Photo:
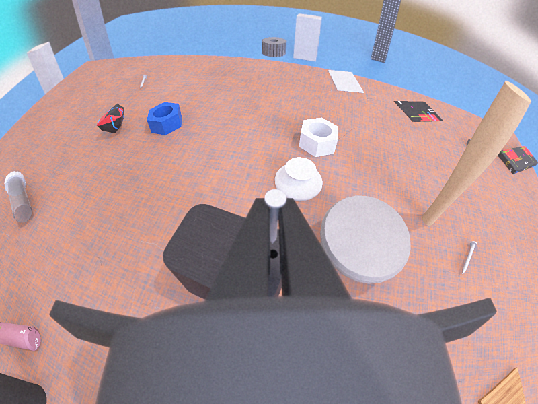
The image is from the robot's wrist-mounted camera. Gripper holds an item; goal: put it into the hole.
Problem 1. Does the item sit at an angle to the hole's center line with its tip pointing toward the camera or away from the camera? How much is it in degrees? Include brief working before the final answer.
Tip at (272, 243)
30 mm back along its center line: (274, 204)
If it were straight, that would be at (274, 204)
The difference has a component of 0.0 px away from the camera
At about 2.32 px/mm, that's 0.0 / 2.32 = 0.0 mm
Its upper end leans asin(0.0 / 30) = 0° that way
So: 0 degrees

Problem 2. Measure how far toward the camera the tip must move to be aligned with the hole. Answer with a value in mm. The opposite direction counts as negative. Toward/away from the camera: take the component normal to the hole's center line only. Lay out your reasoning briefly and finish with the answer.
Tip at (272, 243), hole at (273, 253)
Gap along the axis ≈ 9.2 mm
Pushed straight in, it lands at (271, 251)
Its miss has a component of 2.1 px away from the camera
Scale that way ≈ 1.88 px/mm
Offset = 2.1 / 1.88 = 1.1 mm
So: 1.1
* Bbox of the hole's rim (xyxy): [268, 249, 278, 258]
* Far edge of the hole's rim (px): (273, 249)
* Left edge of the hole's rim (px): (268, 253)
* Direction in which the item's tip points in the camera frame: [-0.02, 0.58, 0.81]
